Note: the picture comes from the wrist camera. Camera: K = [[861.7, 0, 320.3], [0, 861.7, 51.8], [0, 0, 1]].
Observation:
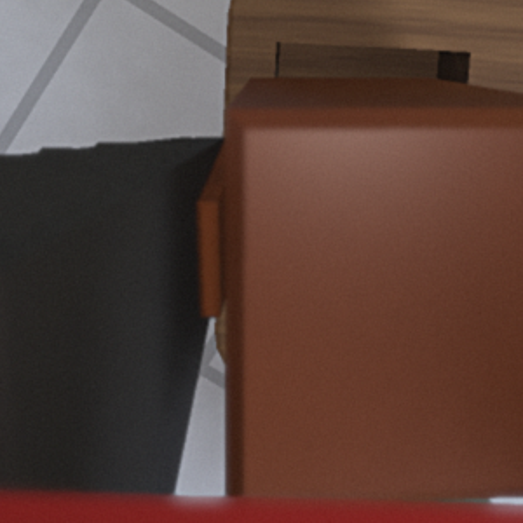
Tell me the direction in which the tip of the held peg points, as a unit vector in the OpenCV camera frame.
[-0.06, 0.00, 1.00]
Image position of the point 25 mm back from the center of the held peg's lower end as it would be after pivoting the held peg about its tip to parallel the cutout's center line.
(349, 227)
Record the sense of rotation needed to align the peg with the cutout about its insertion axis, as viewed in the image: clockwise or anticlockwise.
clockwise
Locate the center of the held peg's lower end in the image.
(339, 165)
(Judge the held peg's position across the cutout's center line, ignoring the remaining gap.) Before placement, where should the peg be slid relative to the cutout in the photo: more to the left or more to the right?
It should be slid more to the right.
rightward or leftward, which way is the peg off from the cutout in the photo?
leftward
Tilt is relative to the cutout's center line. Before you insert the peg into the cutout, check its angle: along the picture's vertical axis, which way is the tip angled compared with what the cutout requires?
Down
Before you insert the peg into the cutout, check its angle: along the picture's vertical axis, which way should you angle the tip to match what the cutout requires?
Up
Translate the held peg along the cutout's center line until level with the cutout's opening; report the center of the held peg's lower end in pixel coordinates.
(338, 159)
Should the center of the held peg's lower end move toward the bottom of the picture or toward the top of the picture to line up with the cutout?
Up
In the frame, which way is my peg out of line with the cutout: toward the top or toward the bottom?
bottom
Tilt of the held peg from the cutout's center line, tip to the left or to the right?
Left
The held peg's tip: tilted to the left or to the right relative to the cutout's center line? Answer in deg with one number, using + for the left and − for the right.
2
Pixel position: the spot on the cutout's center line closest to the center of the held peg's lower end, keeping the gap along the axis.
(369, 147)
